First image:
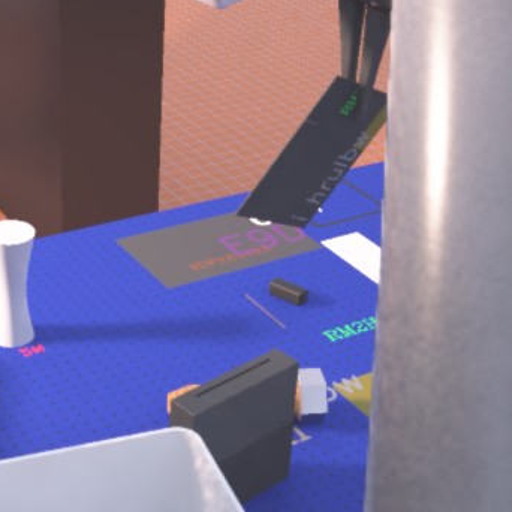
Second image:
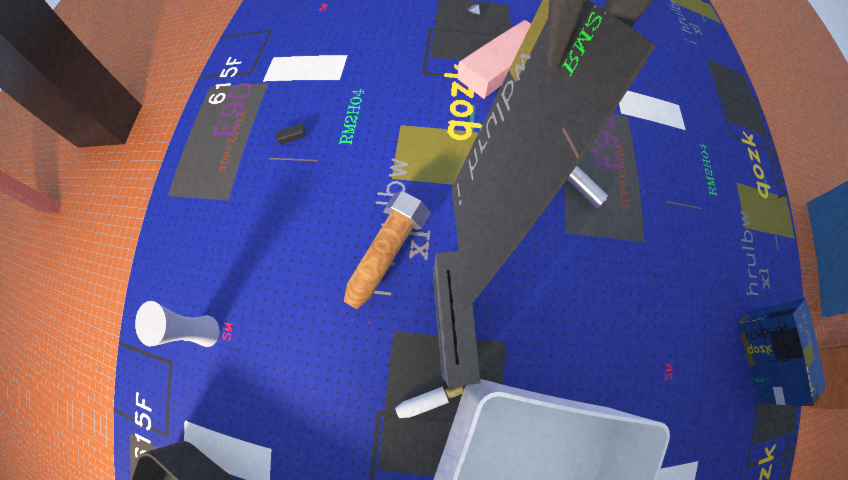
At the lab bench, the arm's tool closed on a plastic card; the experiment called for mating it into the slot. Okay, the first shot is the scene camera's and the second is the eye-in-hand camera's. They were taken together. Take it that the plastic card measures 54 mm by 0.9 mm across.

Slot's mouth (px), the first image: (234, 376)
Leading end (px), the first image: (270, 221)
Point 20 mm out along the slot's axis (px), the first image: (236, 345)
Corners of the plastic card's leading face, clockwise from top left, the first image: (236, 214), (301, 227), (302, 228), (236, 216)
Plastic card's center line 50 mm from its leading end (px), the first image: (327, 145)
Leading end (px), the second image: (458, 241)
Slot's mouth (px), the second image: (453, 316)
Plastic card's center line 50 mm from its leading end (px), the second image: (526, 122)
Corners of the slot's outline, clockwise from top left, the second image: (447, 270), (449, 270), (458, 362), (455, 363)
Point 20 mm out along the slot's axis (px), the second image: (455, 313)
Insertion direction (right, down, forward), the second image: [0.01, 0.28, 0.96]
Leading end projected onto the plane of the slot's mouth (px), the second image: (445, 282)
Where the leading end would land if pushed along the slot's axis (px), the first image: (258, 362)
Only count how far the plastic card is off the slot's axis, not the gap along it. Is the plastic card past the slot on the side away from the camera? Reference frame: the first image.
Yes
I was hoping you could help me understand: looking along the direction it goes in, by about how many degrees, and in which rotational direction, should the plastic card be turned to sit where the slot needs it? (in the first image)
7° counterclockwise
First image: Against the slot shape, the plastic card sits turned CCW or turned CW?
CW
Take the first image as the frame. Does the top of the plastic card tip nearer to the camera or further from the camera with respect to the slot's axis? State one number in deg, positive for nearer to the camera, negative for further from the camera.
-2
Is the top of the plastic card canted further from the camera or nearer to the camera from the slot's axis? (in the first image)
Further
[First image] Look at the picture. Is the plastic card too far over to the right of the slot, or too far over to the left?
right
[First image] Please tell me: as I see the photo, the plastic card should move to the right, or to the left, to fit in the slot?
To the left
